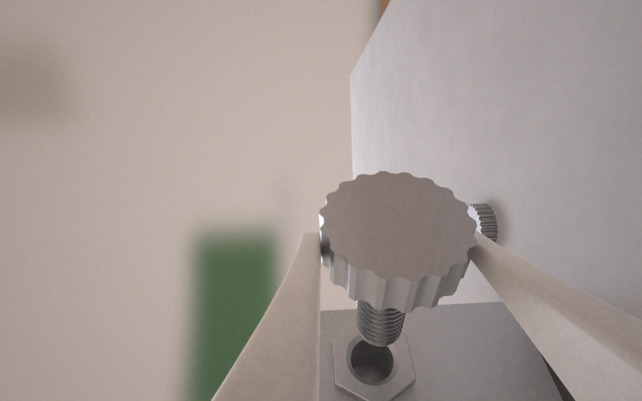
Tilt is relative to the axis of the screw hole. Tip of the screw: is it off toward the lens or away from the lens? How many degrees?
Toward the lens, 3°
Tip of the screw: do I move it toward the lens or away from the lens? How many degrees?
Away from the lens, 3°
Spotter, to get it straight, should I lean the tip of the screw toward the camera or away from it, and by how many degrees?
Away from the camera, 3°
